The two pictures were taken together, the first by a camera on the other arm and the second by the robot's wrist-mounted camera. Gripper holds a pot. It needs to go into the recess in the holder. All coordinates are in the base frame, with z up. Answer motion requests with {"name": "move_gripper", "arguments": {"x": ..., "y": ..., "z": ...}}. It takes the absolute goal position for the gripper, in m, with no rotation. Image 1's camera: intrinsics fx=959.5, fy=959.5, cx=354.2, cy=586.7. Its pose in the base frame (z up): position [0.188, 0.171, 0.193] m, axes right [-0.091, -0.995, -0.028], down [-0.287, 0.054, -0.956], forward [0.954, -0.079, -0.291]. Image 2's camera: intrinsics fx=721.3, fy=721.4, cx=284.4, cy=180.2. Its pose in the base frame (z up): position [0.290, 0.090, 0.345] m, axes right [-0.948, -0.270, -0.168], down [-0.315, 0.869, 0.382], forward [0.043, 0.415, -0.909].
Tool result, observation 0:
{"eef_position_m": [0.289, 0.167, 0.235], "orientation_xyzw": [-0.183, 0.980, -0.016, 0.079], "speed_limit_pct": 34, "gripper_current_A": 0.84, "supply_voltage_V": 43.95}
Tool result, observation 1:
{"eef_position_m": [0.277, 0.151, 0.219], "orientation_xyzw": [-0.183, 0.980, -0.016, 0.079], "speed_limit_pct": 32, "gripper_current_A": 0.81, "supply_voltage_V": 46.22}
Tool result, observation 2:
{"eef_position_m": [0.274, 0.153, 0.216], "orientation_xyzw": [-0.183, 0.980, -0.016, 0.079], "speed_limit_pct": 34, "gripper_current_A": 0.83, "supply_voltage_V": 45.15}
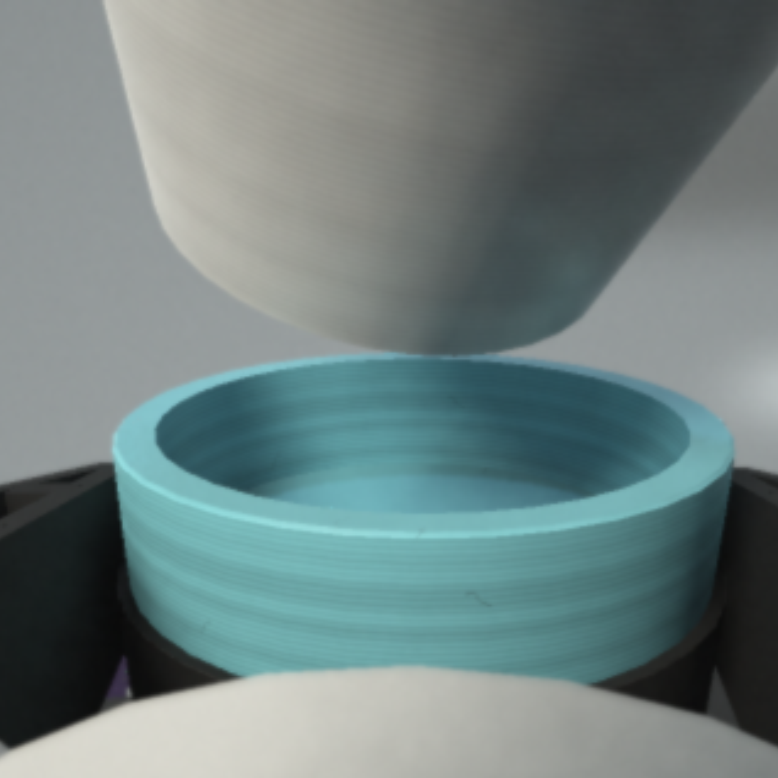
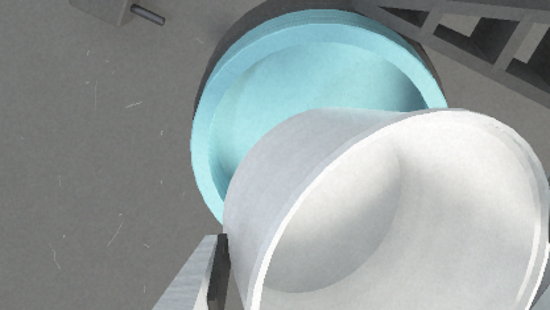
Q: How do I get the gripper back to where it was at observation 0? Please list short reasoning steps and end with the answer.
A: Now at [0.274, 0.153, 0.216]
Move by [0.015, 0.014, 0.019]
x: 0.274 + 0.015 = 0.289
y: 0.153 + 0.014 = 0.167
z: 0.216 + 0.019 = 0.235
Answer: {"name": "move_gripper", "arguments": {"x": 0.289, "y": 0.167, "z": 0.235}}
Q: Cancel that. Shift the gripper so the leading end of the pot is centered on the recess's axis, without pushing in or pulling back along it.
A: {"name": "move_gripper", "arguments": {"x": 0.273, "y": 0.150, "z": 0.216}}
